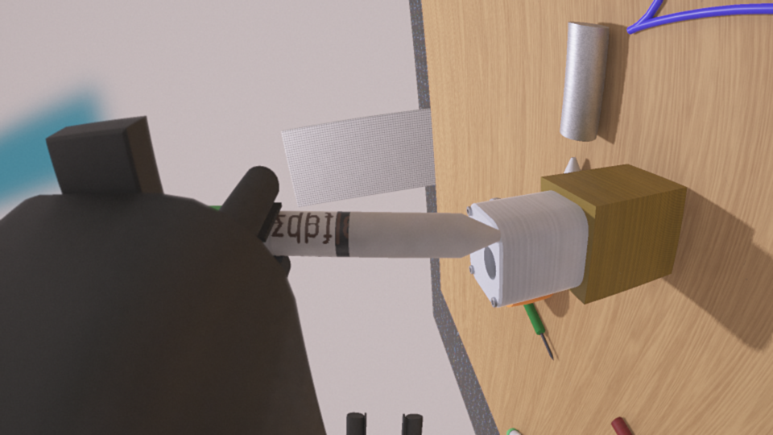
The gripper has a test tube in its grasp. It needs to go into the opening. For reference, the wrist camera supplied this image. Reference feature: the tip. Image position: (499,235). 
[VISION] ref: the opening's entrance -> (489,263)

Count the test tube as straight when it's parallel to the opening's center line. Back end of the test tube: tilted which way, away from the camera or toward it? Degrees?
Away from the camera, 2°
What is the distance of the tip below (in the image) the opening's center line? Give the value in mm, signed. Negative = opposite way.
-10.3
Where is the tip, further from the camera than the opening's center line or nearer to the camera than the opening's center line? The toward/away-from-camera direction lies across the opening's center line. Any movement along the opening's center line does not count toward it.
Nearer
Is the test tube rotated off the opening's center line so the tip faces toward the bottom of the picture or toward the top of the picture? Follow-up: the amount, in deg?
Down, 11 deg
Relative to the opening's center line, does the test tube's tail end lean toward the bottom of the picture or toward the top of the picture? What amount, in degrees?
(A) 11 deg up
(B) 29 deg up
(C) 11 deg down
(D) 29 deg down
A
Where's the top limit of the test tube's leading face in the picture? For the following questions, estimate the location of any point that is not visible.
(498,230)
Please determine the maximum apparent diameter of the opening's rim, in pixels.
34 px
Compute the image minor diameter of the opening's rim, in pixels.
11 px
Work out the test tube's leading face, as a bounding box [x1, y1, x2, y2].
[497, 230, 500, 241]
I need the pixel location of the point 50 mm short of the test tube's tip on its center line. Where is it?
(356,234)
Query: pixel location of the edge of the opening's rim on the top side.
(486,246)
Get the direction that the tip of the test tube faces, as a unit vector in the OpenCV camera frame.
[1.00, 0.01, 0.03]
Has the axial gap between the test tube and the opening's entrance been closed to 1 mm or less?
No
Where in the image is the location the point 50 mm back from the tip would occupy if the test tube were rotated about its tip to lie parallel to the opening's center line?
(358,261)
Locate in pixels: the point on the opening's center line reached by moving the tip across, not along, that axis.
(468,267)
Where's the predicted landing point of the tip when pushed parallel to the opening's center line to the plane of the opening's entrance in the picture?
(527,230)
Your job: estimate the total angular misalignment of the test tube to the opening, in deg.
11 deg
